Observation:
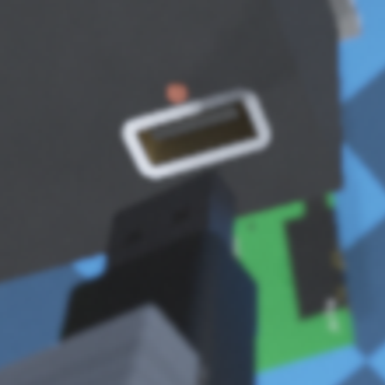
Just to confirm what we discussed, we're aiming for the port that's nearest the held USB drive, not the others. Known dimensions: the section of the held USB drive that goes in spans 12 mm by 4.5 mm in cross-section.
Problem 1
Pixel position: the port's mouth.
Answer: [196, 134]
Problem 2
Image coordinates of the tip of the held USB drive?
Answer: [175, 205]
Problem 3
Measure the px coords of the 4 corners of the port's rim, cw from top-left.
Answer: [132, 130], [244, 97], [261, 137], [151, 169]
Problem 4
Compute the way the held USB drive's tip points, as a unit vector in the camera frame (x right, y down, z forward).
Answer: [0.00, -0.61, 0.79]
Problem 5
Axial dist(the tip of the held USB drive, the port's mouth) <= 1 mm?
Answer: no
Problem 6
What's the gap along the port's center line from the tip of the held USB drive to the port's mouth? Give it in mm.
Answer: 9.7 mm
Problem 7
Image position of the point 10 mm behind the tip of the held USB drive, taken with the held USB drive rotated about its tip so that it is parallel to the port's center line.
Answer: [163, 268]
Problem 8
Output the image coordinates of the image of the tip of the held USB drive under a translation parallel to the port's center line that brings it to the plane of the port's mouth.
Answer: [184, 153]
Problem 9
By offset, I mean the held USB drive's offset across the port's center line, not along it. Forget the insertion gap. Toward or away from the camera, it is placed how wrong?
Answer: Too far away from the camera
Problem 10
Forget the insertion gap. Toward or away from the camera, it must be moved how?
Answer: Toward the camera
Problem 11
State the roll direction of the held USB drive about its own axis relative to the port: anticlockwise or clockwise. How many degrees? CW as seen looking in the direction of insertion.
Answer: anticlockwise, 10°
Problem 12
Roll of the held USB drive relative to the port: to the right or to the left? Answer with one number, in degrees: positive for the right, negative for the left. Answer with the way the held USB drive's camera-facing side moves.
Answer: -10
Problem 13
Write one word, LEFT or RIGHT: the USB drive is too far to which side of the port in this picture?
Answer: LEFT
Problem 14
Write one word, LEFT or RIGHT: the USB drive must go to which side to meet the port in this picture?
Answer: RIGHT
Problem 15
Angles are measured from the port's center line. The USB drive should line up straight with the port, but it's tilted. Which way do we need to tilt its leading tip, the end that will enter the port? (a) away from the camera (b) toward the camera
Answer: a
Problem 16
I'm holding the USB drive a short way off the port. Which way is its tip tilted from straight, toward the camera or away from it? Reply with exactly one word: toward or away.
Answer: toward
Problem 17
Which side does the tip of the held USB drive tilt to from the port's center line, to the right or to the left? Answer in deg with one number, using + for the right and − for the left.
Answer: -2
